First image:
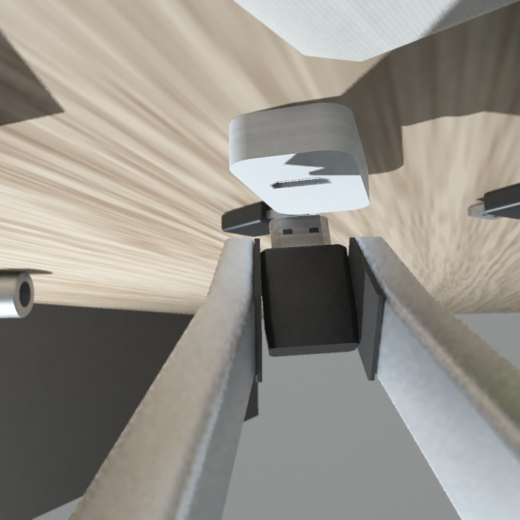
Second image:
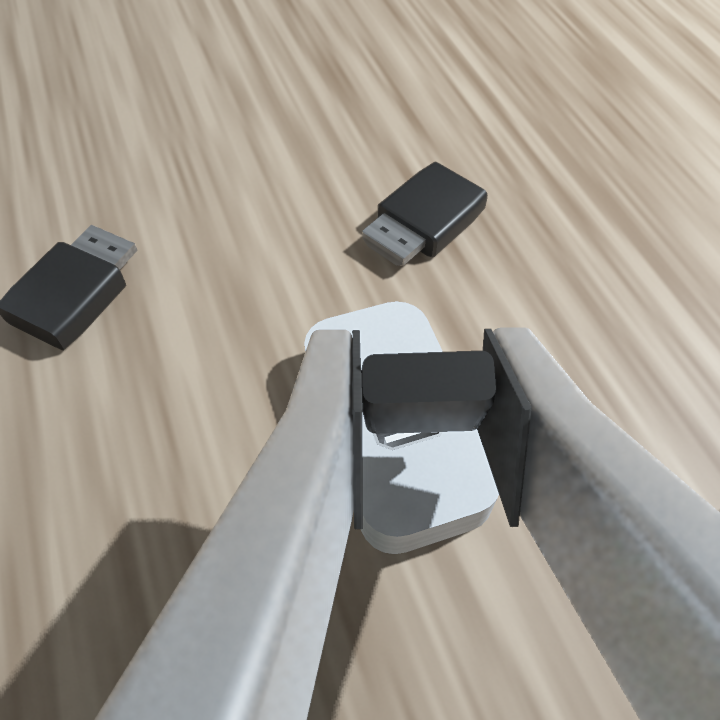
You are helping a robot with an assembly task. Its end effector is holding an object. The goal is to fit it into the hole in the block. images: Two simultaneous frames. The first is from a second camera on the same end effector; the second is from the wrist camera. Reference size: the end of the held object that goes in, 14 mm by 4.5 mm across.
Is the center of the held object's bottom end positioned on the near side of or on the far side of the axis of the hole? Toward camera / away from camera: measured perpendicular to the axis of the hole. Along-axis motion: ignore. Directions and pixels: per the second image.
Near side

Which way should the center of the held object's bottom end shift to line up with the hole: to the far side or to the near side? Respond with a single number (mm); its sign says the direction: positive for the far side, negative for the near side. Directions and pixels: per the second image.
3.1

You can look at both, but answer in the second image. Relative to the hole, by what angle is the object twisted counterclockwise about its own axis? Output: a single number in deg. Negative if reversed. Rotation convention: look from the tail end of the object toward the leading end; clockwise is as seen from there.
-18

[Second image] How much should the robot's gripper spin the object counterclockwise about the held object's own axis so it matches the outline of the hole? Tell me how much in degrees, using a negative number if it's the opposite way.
18

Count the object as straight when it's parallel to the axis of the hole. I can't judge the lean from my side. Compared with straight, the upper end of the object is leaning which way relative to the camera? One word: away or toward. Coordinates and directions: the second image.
toward

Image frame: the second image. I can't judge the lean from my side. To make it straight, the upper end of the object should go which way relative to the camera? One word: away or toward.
away

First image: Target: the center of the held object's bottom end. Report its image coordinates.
[298, 219]

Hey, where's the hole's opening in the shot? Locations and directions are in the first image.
[299, 182]

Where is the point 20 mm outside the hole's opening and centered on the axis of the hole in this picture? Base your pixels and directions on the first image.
[301, 261]

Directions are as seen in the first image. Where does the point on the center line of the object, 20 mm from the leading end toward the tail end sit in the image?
[307, 297]

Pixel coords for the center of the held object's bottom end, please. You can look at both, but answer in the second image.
[420, 421]

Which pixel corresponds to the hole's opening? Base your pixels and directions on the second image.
[411, 430]

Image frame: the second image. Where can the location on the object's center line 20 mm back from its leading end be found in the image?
[424, 396]

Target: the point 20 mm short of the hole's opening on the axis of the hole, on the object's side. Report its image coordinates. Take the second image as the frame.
[418, 379]

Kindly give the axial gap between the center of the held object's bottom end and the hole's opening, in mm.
10.3

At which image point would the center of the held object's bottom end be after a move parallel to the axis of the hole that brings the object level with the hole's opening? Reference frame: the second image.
[416, 445]

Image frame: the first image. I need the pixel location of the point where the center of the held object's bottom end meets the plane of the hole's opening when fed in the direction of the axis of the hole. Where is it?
[297, 178]

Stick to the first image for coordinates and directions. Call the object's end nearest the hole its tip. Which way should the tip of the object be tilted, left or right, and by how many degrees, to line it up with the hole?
Right, 5 degrees

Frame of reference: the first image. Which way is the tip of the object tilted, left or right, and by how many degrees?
Left, 5 degrees
